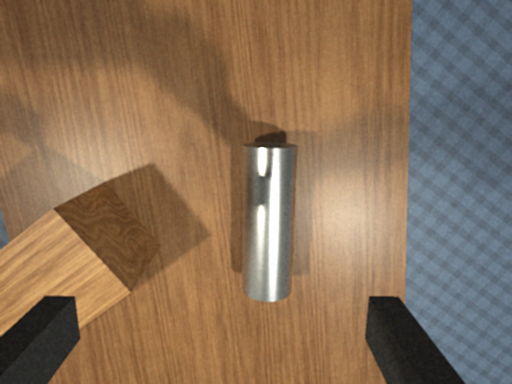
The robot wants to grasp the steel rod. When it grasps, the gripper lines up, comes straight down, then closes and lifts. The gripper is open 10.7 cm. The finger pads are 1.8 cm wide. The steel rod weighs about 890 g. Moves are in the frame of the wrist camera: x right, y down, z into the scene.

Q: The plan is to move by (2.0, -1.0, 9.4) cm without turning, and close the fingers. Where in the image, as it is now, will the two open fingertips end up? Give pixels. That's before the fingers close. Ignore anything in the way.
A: (185, 248) and (350, 248)

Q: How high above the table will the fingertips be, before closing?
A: 4.5 cm

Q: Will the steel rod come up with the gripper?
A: No
